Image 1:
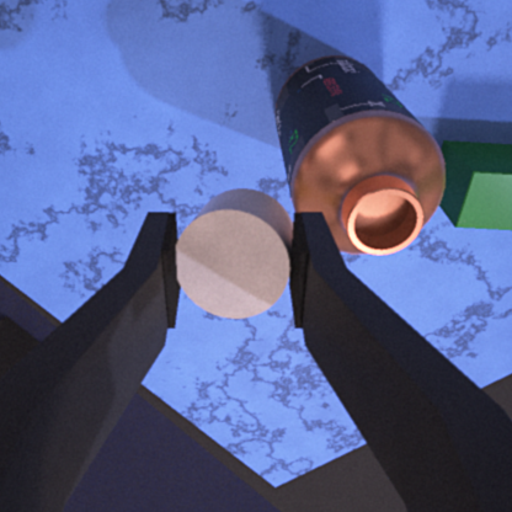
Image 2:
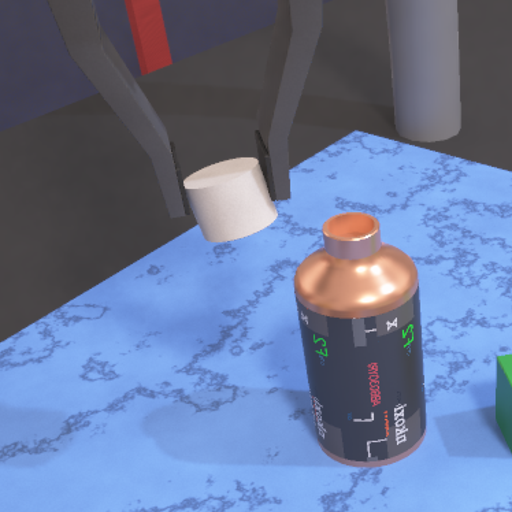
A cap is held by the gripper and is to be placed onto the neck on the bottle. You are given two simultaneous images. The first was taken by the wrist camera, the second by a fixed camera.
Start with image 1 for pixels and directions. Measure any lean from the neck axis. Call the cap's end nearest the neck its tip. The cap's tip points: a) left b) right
b
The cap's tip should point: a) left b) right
a
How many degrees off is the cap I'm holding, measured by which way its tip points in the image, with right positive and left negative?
6°
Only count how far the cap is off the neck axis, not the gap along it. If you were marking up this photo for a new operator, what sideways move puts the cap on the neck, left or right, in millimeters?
Right, 42.0 mm
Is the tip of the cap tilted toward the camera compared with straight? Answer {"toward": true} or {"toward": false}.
{"toward": false}
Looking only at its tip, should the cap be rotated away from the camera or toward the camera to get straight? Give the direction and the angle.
Toward the camera, 14°
